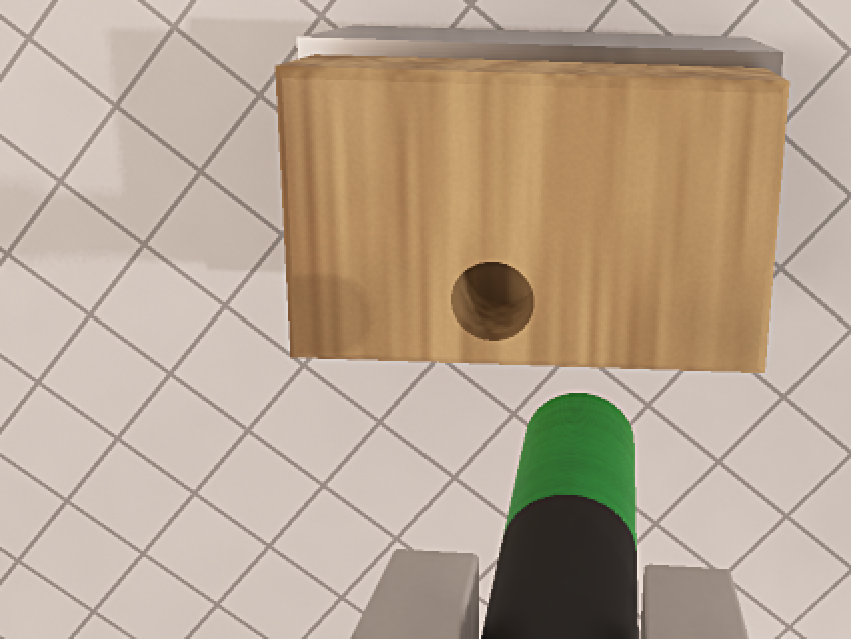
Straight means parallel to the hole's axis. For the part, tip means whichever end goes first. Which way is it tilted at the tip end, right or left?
right
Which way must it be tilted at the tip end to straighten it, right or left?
left
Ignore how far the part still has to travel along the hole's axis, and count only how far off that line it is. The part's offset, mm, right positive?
16.5 mm
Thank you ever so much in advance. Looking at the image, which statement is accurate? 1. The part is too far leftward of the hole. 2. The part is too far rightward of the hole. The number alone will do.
2
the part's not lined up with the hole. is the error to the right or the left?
to the right
